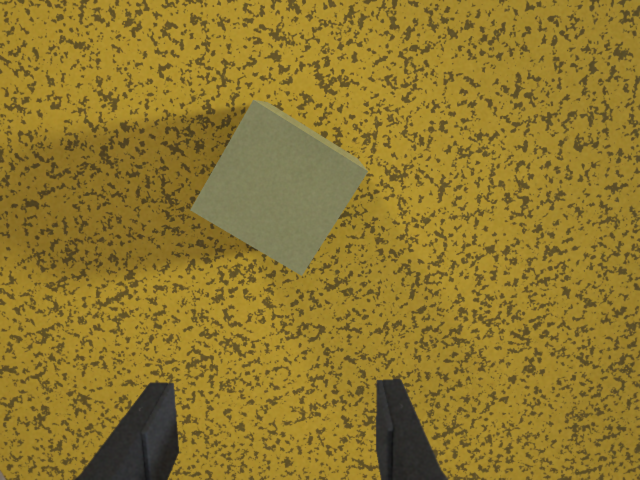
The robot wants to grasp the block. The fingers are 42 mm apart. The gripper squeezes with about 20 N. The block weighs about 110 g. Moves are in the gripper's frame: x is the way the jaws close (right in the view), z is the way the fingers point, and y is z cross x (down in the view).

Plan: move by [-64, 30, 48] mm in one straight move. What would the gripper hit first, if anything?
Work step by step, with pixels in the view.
Path of the gripper's tip: [276, 416] to [83, 425]
Height above the table: 151 mm to 104 mm
Nothing is in the way.
Answer: Nothing

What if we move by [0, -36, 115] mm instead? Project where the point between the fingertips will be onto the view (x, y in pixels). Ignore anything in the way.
[295, 180]

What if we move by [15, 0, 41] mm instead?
[341, 337]

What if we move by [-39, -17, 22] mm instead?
[119, 305]

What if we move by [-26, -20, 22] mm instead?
[173, 295]

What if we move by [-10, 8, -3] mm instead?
[229, 457]

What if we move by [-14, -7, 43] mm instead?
[238, 312]
